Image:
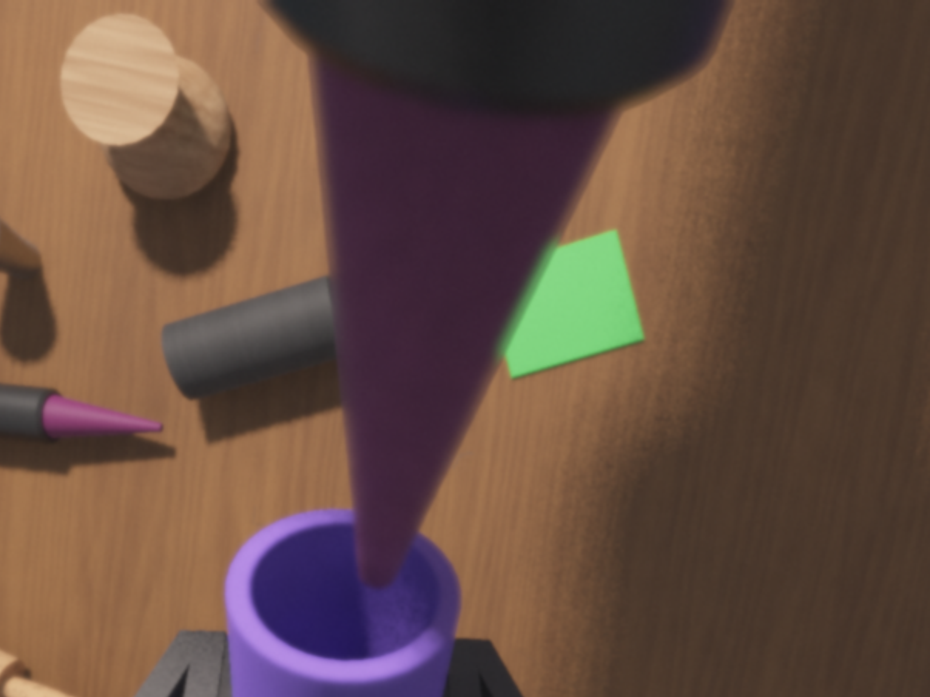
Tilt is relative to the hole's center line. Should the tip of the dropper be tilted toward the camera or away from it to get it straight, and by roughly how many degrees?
Toward the camera, 8°

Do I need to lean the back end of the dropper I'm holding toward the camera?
No.

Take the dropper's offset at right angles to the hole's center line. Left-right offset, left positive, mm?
-2 mm

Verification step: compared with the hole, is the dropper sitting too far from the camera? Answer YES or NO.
YES

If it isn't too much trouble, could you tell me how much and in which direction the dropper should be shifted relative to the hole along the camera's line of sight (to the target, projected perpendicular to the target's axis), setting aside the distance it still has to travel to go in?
1 mm toward the camera

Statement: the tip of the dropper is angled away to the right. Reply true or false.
false
